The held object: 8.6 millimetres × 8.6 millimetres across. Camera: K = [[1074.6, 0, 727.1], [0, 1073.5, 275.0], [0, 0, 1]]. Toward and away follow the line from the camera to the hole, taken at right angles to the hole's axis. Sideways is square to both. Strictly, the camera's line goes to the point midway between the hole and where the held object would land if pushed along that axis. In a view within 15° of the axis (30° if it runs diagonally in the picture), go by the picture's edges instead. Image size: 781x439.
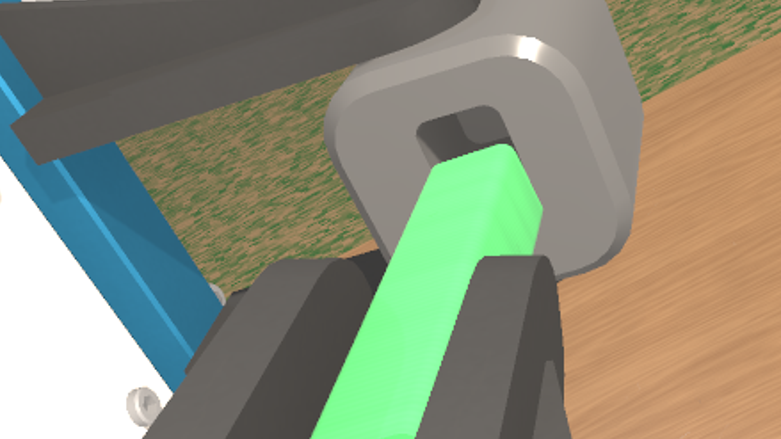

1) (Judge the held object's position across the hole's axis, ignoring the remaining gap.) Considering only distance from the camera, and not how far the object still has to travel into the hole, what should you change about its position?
Move it farther from the camera

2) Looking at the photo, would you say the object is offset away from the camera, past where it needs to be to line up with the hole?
No

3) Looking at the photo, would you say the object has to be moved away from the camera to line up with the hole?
Yes

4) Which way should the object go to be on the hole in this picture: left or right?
left

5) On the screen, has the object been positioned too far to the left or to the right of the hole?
It has been positioned too far to the right.

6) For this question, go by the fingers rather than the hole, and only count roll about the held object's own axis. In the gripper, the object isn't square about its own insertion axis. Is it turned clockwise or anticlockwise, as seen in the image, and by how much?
anticlockwise, 18.3°
